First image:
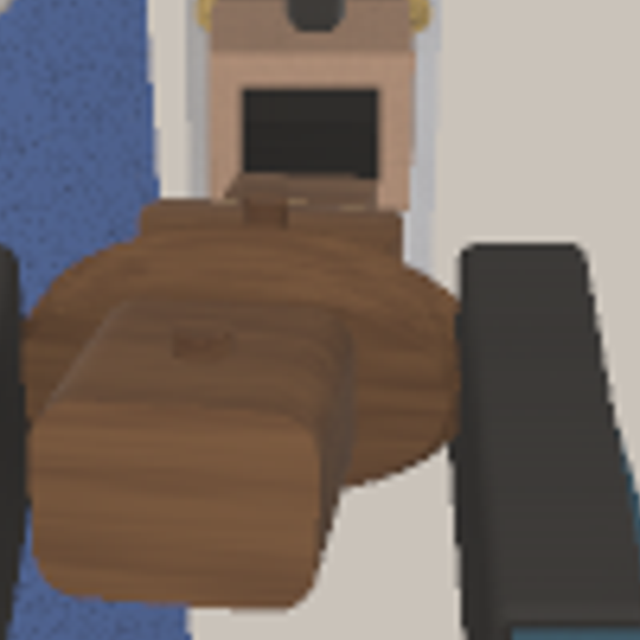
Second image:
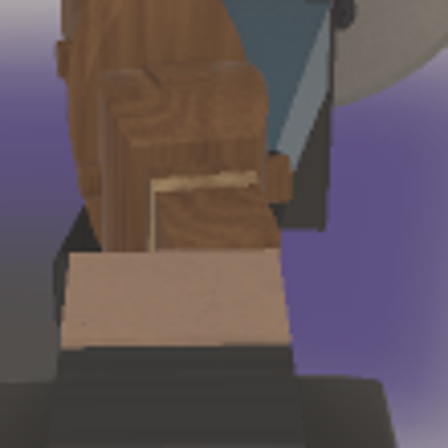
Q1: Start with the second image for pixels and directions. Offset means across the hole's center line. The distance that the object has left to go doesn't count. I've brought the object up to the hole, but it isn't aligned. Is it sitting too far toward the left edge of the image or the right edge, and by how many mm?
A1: The right edge, 3.7 mm
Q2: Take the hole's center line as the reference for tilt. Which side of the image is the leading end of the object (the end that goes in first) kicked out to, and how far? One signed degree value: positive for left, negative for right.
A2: -9°
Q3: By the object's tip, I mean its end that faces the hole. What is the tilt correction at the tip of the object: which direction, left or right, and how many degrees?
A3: Left, 9°
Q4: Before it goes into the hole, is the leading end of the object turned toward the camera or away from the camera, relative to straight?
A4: away
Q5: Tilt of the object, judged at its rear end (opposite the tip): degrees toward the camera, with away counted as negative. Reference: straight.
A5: 8°
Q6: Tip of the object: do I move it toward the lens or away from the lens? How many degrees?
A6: Toward the lens, 8°
